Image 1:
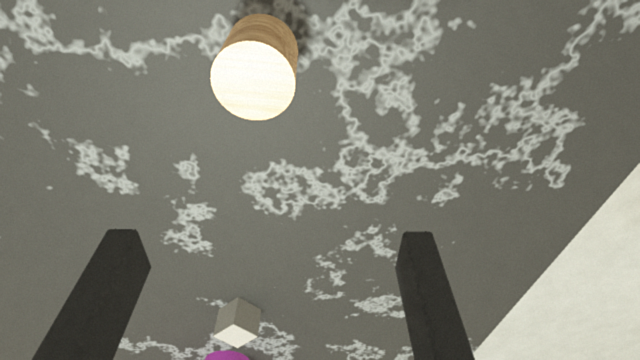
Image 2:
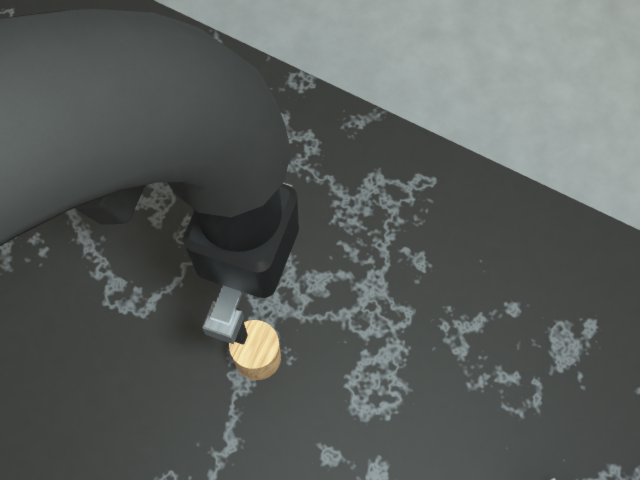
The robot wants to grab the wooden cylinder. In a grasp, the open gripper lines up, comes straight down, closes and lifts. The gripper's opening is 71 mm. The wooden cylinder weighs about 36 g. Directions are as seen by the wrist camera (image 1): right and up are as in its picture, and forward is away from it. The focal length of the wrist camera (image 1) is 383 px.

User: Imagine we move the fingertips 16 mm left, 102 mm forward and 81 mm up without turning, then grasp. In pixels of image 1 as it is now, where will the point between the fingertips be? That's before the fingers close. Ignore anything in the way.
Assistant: (267, 67)

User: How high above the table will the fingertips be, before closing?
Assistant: 19 mm

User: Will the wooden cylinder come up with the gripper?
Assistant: Yes.

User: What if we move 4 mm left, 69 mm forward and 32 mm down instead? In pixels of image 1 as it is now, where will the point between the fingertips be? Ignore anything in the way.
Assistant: (283, 290)

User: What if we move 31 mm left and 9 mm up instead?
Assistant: (165, 215)

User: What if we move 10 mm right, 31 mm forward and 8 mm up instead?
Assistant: (311, 210)

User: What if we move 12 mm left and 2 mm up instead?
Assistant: (233, 240)

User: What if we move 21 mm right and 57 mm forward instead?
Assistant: (338, 223)

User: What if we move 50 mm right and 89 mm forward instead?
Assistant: (391, 216)

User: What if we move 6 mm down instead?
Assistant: (273, 267)

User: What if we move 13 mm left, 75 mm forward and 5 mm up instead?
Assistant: (264, 208)
